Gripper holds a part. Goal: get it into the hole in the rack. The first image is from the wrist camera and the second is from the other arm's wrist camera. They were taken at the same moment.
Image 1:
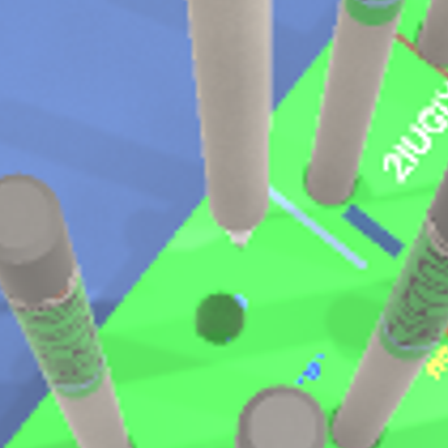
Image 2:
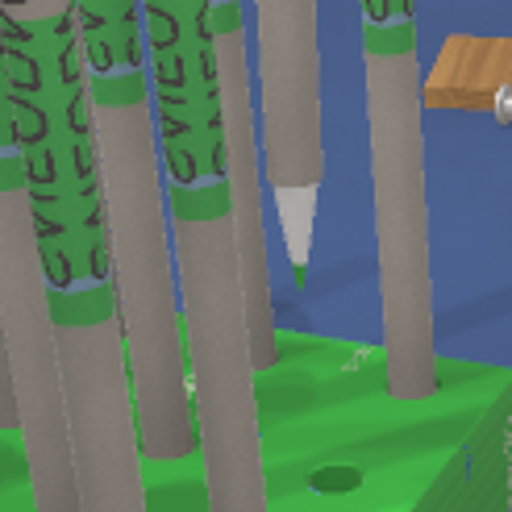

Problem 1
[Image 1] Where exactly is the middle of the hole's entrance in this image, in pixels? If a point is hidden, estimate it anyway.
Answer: (219, 317)
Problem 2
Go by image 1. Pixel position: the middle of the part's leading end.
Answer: (241, 247)
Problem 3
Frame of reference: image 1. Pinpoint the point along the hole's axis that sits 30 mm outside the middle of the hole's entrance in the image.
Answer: (221, 258)
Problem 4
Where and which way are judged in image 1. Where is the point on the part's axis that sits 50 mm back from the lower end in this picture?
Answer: (233, 90)
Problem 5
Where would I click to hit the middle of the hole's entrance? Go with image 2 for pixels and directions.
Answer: (335, 476)
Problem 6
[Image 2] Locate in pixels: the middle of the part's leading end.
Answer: (300, 288)
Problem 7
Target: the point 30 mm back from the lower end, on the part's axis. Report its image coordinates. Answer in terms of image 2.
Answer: (290, 93)
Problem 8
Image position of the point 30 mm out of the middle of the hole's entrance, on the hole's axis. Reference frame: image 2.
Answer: (320, 304)
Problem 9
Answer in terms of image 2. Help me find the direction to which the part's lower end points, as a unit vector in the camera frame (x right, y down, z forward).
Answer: [-0.01, 0.85, 0.53]
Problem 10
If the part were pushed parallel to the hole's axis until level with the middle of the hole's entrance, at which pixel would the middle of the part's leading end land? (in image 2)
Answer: (318, 481)
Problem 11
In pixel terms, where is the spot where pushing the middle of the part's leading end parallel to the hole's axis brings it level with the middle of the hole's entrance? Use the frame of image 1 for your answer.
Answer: (236, 314)
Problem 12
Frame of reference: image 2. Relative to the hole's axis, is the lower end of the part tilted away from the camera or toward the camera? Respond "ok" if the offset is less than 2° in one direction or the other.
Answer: ok
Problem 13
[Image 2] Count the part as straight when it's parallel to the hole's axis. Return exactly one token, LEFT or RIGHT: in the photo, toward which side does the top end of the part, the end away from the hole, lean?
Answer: RIGHT
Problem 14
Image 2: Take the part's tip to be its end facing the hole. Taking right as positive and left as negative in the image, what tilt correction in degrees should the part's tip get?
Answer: 2°
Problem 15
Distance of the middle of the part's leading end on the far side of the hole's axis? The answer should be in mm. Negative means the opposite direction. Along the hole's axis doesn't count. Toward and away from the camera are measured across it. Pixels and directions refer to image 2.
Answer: -0.9
